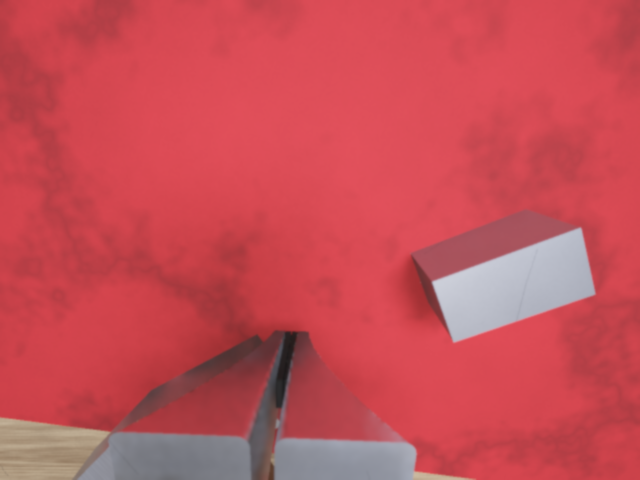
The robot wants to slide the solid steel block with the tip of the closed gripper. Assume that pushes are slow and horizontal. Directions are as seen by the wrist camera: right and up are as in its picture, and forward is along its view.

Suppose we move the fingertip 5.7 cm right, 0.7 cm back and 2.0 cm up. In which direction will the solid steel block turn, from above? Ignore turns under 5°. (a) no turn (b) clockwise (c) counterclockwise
a

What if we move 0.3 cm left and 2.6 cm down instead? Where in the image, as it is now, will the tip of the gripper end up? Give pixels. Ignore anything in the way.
(283, 410)
